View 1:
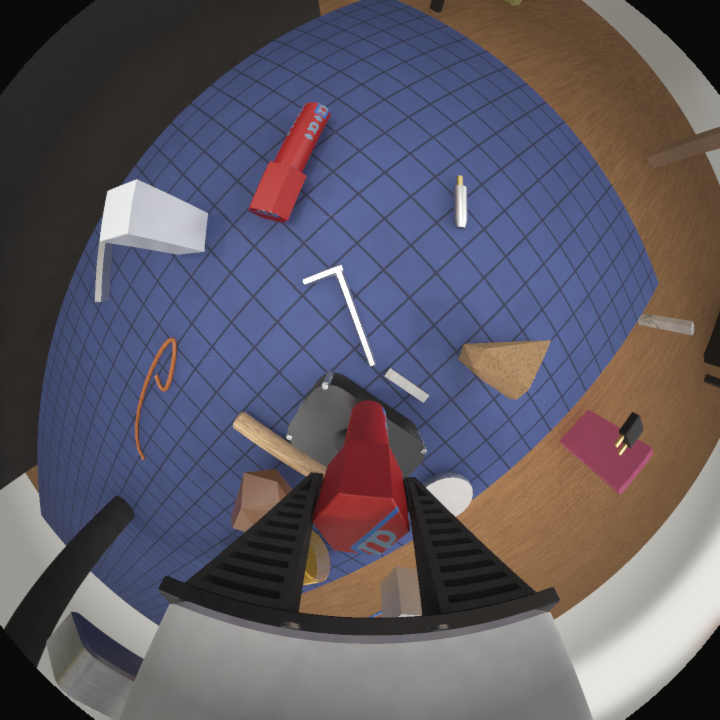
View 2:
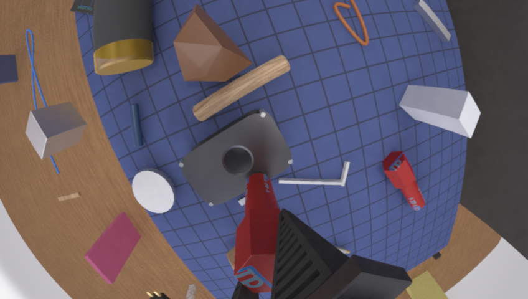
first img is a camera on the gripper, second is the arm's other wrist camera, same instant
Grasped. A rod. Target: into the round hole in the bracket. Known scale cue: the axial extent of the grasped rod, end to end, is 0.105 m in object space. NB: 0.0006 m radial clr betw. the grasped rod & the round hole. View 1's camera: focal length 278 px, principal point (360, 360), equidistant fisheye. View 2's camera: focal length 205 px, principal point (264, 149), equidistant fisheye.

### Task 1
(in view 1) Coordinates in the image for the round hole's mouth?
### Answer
(352, 443)
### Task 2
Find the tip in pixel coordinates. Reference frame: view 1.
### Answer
(368, 415)
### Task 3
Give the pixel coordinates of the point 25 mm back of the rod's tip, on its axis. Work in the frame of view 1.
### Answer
(367, 431)
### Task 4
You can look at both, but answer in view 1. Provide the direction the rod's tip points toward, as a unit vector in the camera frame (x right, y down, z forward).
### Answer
[0.05, -0.20, 0.98]
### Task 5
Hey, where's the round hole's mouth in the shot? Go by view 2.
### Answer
(237, 160)
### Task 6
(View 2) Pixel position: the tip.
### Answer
(258, 184)
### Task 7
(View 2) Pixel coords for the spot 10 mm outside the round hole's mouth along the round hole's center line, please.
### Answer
(236, 164)
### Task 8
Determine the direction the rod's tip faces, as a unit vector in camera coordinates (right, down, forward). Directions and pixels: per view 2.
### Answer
[-0.08, -0.27, 0.96]
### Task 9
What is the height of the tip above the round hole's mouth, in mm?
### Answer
6
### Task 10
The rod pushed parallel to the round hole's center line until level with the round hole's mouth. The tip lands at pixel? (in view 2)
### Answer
(258, 181)
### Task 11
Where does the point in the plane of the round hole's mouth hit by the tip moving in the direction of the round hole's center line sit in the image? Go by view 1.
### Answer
(368, 412)
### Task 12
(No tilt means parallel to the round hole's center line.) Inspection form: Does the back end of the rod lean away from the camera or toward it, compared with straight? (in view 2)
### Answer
The back end leans 2.1° toward the camera.
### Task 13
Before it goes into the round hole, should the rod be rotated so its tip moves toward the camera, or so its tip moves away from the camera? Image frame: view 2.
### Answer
It should be rotated so its tip moves toward the camera.
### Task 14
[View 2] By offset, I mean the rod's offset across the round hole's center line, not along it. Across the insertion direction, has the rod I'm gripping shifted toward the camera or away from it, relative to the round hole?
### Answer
It has shifted away from the camera.
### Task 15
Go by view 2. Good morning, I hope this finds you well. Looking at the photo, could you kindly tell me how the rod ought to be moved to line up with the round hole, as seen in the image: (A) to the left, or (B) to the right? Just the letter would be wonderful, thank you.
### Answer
A
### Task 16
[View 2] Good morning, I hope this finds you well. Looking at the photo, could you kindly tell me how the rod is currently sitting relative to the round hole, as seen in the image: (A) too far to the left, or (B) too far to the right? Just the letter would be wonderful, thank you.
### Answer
B
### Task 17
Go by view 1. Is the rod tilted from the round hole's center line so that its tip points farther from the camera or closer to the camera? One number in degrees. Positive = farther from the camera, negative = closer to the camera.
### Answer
1.0
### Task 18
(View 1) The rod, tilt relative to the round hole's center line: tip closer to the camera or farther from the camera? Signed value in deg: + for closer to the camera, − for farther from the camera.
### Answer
-1.0
